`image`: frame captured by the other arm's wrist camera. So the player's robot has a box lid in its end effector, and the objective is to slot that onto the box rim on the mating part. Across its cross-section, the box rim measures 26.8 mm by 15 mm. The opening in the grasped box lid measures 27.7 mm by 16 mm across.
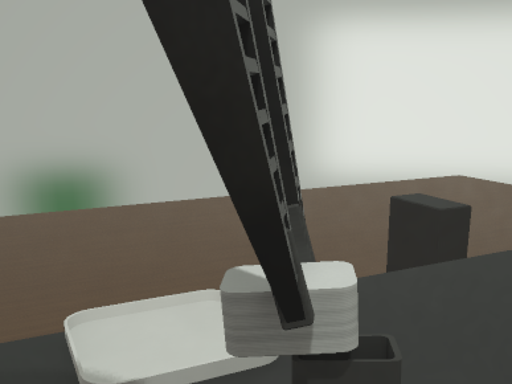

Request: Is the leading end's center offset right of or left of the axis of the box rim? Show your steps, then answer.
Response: Leading end at [292, 337], box rim at [344, 347]
Gap along the axis ≈ 2.9 mm
Pushed straight on, it lands at [292, 347]
Its miss has a component of 52.3 px left
Scale that way ≈ 3.98 px/mm
Offset = 52.3 / 3.98 = 13.1 mm
Answer: left
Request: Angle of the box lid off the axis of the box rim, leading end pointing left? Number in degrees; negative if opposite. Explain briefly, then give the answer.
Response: Leading end at [292, 337]
10 mm back along its center line: [290, 299]
If it were straight, that would be at [291, 299]
The difference has a component of 1.7 px left
At about 4.08 px/mm, that's 1.7 / 4.08 = 0.4 mm
Its back end leans asin(0.4 / 10) = 2° that way, so its leading end points right
Answer: -2
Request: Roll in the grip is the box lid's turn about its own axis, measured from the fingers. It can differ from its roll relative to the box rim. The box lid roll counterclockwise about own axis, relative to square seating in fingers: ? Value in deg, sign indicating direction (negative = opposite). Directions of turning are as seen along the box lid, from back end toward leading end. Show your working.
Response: Across its leading end, its midline runs from [228, 340] to [356, 334]
Square in the fingers, that would run from [229, 337] to [356, 336]
So it's rolled about 5° counterclockwise
Answer: 5
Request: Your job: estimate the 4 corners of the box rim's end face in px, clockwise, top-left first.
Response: [291, 335], [393, 334], [403, 361], [291, 362]
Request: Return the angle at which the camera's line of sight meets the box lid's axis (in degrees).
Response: 65°
